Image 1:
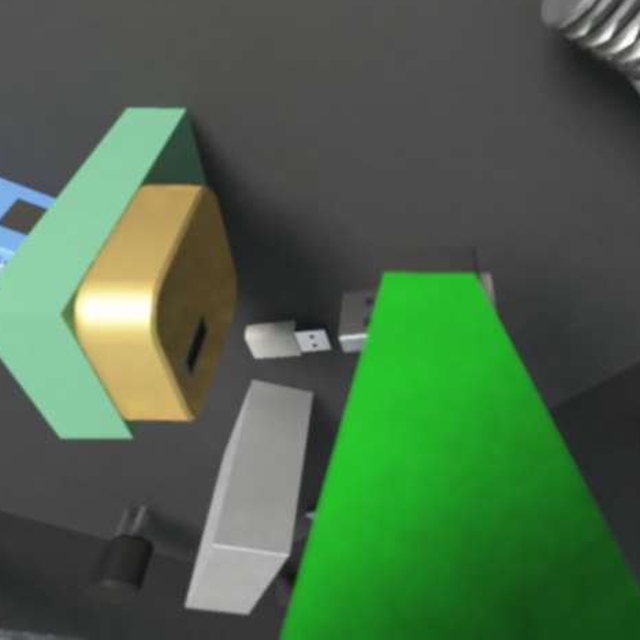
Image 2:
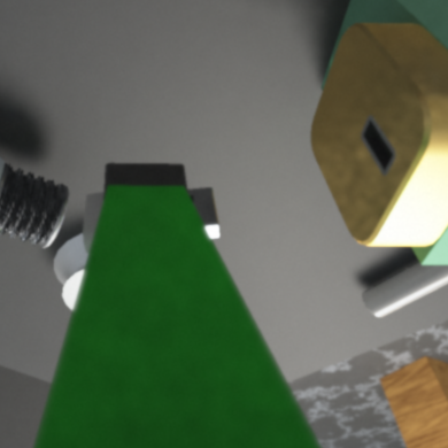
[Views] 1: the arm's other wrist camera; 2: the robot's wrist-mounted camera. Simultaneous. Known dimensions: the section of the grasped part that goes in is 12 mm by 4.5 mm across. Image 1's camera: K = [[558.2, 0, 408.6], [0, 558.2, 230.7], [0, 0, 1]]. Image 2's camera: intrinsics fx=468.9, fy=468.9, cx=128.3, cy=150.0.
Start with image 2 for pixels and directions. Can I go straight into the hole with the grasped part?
No. Tilt the grasped part's back end 6.1° toward the top of the picture and 6.5° toward the viewer, pivoting on its leading end. Move the grasped part 0.0156 m toward the top of the picture and 0.0067 m toward the viewer. Then slide it straight in.

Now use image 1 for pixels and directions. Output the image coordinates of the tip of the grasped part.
[343, 321]

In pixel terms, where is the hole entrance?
[196, 345]

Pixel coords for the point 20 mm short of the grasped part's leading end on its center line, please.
[441, 311]

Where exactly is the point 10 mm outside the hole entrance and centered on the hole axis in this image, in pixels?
[240, 345]

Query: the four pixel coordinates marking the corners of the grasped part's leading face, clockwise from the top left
[343, 292], [347, 306], [343, 352], [338, 338]

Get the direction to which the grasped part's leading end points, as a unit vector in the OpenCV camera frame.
[-0.99, 0.11, 0.08]

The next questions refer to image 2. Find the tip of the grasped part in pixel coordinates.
[215, 211]

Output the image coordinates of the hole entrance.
[377, 144]

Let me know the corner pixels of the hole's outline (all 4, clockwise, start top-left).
[370, 119], [393, 154], [385, 171], [363, 135]

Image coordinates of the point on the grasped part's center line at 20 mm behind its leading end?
[131, 218]

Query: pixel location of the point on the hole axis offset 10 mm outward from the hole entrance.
[332, 144]

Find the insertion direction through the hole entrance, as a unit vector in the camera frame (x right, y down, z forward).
[1.00, 0.01, 0.02]

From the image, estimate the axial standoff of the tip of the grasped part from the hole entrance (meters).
0.0347 m

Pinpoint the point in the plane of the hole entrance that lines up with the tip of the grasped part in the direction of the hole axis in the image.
[363, 212]

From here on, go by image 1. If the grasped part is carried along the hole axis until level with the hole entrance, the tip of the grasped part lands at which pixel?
[170, 320]
